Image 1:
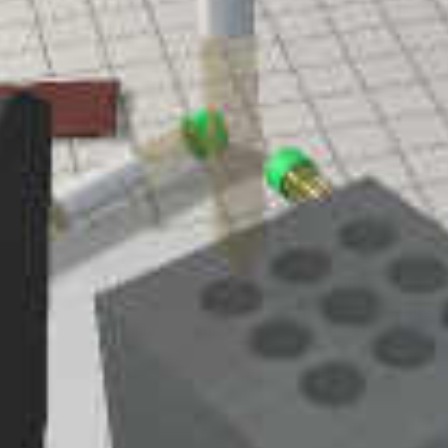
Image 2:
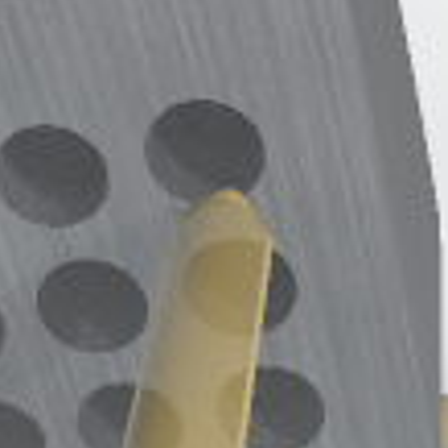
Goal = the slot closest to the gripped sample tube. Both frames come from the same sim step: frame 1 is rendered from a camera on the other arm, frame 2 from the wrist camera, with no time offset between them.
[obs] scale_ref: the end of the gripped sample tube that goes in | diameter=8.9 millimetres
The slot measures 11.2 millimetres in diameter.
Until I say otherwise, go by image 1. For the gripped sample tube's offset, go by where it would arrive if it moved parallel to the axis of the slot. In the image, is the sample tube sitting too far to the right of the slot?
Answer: Yes
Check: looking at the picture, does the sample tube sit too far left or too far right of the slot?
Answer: Too far right
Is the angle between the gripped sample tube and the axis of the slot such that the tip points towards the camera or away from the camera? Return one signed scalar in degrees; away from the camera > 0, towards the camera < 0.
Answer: 0
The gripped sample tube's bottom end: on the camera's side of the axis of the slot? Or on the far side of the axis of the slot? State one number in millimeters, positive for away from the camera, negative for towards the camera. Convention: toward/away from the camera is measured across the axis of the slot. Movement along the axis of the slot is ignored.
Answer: 3.4
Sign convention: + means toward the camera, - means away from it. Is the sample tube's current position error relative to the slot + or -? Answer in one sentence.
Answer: The error is -.
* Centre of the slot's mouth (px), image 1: (232, 297)
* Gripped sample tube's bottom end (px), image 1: (242, 272)
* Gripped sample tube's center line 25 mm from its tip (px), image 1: (235, 153)
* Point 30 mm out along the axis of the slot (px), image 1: (223, 154)
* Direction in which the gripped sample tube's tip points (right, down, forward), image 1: [0.02, 0.86, 0.51]
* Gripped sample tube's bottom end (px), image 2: (229, 198)
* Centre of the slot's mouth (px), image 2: (204, 153)
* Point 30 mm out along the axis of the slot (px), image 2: (166, 332)
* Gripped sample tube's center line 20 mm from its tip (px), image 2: (208, 317)
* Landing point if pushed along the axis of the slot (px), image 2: (232, 184)
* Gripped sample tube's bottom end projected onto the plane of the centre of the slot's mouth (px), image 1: (243, 284)
